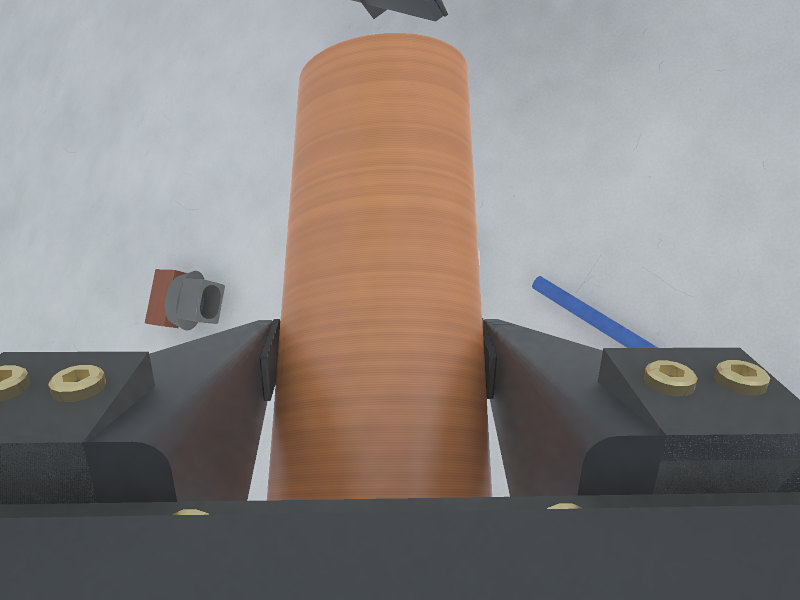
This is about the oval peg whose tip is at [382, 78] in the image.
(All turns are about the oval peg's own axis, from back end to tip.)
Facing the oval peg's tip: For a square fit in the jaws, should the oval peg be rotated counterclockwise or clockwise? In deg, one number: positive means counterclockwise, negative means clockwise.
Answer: 14
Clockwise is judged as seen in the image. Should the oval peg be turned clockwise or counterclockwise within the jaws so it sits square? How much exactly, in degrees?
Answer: Clockwise, 14°
